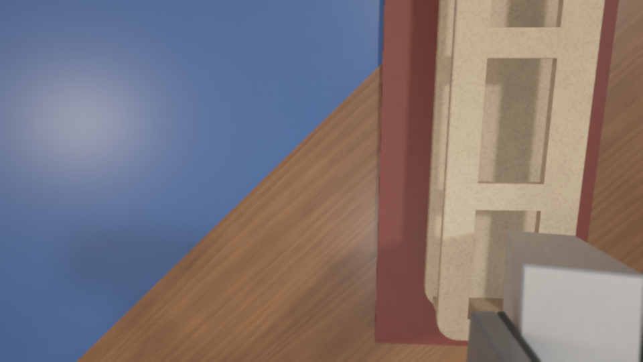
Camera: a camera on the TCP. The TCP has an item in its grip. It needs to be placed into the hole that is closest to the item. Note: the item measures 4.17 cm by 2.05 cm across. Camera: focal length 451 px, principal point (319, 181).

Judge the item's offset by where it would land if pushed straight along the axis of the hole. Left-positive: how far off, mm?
-3 mm
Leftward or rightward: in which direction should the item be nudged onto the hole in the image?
Leftward
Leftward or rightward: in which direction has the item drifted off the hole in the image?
Rightward
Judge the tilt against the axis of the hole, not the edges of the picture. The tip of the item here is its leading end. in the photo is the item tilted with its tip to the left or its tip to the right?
right
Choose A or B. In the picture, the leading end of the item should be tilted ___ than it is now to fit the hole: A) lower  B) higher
B
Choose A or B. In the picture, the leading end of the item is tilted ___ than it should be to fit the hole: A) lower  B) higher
A
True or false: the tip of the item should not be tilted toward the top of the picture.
False
